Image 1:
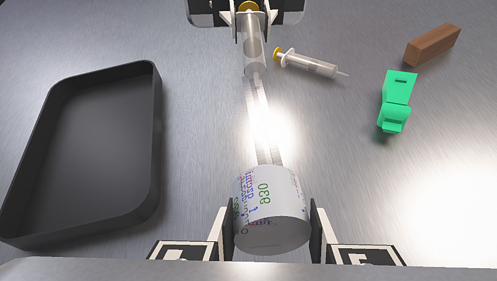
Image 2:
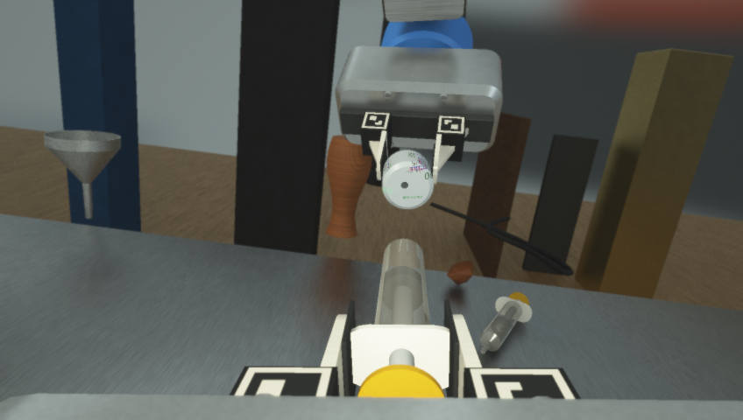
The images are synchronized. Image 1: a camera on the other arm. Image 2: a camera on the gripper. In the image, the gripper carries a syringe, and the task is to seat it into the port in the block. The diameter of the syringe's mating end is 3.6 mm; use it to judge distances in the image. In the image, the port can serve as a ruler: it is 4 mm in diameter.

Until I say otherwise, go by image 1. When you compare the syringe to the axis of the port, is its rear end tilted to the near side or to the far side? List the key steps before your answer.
Tip at (257, 88)
50 mm back along its center line: (251, 40)
If it were straight, that would be at (249, 49)
The difference has a component of 8.6 px to the near side
At about 1.36 px/mm, that's 8.6 / 1.36 = 6.3 mm
Its rear end leans asin(6.3 / 50) = 7° that way, so its tip points to the far side
=> Near side

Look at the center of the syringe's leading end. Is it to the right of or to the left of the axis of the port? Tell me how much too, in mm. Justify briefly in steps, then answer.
Tip at (257, 88), port at (268, 181)
Gap along the axis ≈ 67.7 mm
Pushed straight in, it lands at (275, 178)
Its miss has a component of 6.5 px right
Scale that way ≈ 2.45 px/mm
Offset = 6.5 / 2.45 = 2.7 mm
=> Right, 2.7 mm

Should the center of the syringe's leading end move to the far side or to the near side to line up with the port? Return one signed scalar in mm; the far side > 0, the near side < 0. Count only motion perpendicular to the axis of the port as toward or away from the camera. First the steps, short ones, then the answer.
Image 1: tip at (257, 88), port at (268, 181)
Image 2: tip at (403, 242), port at (404, 185)
Let g be the gap along the axis, d the offset away from image 1's camera, and s the offset to the right in image 1
s ≈ 2.6 mm
In image 1 it looks 53.8 mm out along the axis: 0.79 g - 0.62 d + 0.01 s = 53.8
In image 2 it looks 22.0 mm out along the axis: 0.35 g + 0.91 d - 0.23 s = 22.0
Solving: g = 67.3 mm, d = -1.0 mm
=> 1.0
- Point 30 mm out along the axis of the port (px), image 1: (260, 132)
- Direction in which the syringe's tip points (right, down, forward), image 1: [0.05, 0.77, -0.63]
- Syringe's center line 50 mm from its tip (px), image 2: (402, 303)
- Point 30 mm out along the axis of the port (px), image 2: (406, 207)
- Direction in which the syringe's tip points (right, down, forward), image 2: [0.08, -0.27, 0.96]
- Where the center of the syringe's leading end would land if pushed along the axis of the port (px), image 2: (399, 183)
